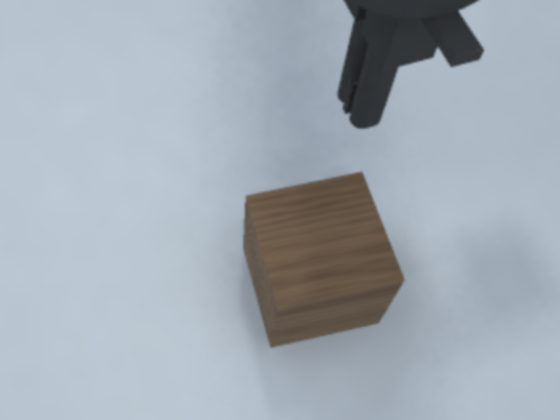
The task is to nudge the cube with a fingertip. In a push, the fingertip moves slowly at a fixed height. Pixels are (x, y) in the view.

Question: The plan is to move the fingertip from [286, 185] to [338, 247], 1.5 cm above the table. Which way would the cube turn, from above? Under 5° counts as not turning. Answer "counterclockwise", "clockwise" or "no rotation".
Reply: clockwise
